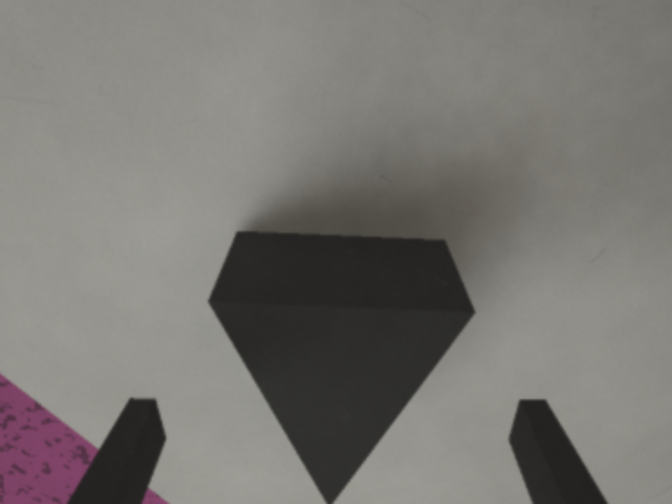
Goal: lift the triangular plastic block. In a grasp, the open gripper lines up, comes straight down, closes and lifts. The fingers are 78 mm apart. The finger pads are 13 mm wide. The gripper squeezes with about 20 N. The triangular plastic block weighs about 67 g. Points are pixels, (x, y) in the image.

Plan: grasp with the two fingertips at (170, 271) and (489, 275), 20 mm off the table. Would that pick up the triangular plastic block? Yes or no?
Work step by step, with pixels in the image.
Way in: clear.
The fingers overlap it by 16 mm from their tips.
Width at the pads: 57 mm
Once gripped, the pads press on it head-on.
Weight: about 67 g
Center of mass: (337, 343), 22 mm horizontally from the middle of where it's gripped
The pads can hold that.
Answer: Yes
